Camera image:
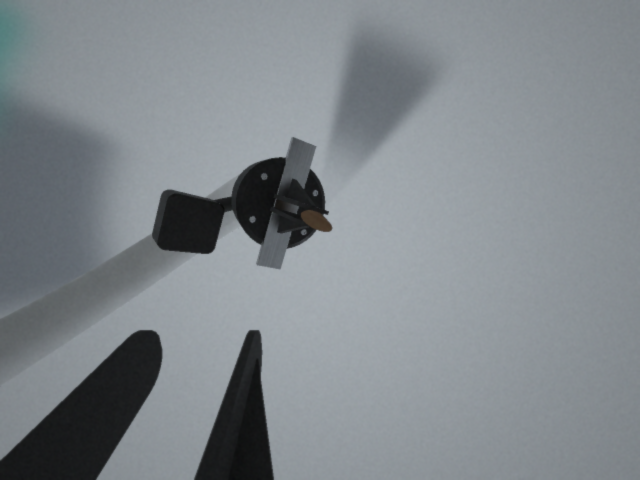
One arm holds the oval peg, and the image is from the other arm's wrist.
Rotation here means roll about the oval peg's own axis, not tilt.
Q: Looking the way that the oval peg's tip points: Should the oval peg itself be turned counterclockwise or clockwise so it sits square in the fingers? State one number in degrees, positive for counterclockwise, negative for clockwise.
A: -12
